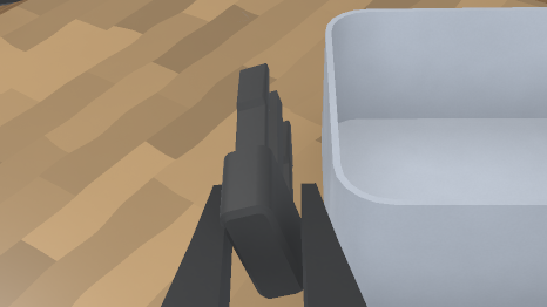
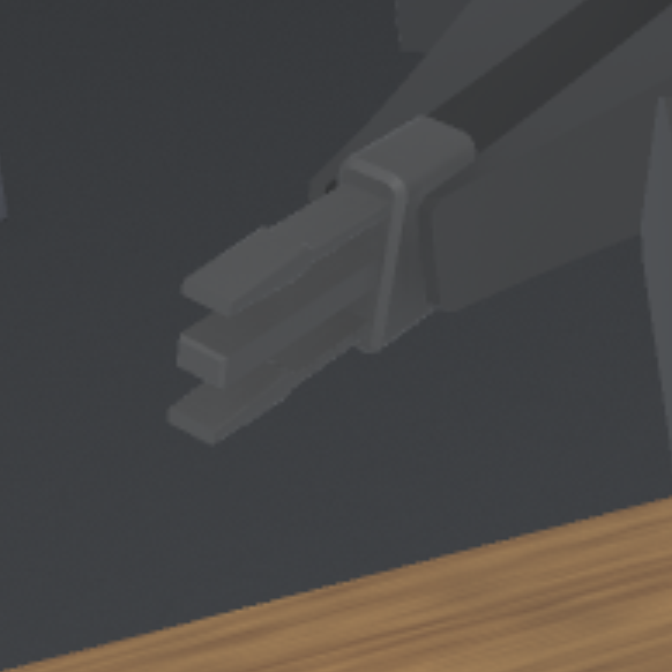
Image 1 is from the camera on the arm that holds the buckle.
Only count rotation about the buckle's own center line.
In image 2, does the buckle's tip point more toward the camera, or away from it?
Toward
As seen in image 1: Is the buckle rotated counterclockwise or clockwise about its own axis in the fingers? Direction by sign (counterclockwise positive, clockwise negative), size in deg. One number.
17
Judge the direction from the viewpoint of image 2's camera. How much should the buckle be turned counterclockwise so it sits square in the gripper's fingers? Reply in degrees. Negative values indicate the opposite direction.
17
